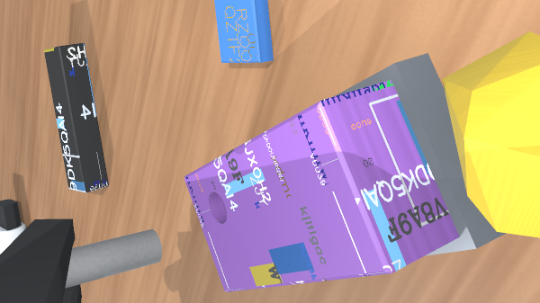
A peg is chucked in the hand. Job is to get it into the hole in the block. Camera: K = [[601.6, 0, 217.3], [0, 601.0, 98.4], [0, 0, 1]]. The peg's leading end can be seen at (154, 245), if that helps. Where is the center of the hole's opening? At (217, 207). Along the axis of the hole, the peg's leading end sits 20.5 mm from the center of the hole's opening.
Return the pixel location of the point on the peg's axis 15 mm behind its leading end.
(100, 259)
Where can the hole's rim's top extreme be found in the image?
(211, 192)
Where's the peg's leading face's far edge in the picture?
(147, 248)
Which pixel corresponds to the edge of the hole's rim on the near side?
(224, 204)
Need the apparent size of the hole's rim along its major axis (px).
33
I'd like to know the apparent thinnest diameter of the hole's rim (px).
15
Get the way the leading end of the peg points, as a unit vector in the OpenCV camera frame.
[0.83, -0.10, 0.55]
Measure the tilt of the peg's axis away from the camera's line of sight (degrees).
65.2
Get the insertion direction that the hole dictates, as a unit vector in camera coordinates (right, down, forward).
[0.83, -0.22, 0.51]
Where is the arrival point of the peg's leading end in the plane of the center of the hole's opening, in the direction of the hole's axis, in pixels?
(219, 220)
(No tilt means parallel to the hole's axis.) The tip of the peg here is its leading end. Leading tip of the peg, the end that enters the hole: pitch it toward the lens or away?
Toward the lens
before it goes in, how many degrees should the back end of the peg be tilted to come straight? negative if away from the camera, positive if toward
-4.2°
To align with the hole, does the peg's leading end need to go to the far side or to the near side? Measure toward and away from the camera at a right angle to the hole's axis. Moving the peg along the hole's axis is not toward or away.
near side
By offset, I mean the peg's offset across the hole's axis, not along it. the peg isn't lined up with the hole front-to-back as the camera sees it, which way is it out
back, away from the camera
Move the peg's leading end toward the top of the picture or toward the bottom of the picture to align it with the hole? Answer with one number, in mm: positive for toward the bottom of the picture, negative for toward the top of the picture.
-3.5
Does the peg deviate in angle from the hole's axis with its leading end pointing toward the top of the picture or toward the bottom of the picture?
down
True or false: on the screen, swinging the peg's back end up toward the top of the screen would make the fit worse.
True
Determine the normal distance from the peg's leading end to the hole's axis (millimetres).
4.0
